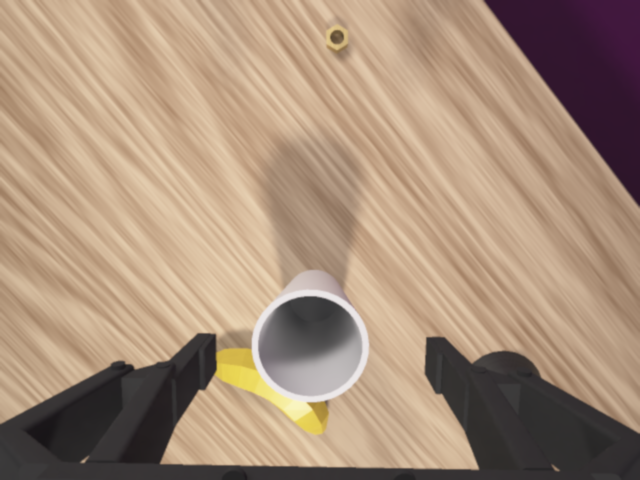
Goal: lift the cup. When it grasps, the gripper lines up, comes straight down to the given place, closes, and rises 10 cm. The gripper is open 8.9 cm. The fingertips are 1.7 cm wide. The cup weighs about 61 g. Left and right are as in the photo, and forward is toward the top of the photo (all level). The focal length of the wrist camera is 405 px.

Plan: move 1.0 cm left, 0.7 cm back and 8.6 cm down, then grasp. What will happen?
It's held firmly, and lifts cleanly.

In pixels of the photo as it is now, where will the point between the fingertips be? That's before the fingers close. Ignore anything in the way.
[305, 310]

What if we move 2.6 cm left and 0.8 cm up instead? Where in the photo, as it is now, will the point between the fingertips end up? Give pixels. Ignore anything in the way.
[257, 361]

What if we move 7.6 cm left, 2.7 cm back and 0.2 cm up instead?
[144, 413]
